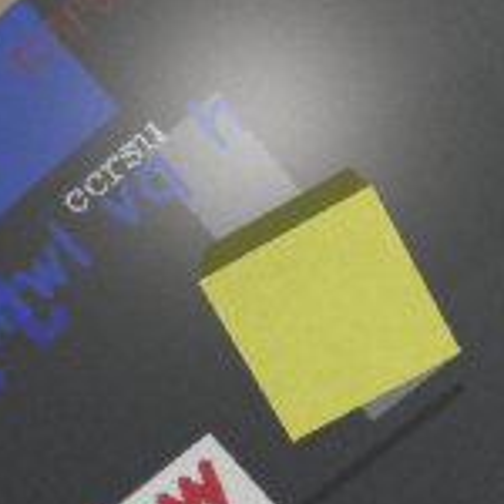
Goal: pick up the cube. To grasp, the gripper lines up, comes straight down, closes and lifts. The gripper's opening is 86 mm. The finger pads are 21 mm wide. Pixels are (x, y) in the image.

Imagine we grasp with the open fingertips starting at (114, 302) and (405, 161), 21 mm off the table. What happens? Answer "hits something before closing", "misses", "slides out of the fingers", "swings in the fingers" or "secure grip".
secure grip
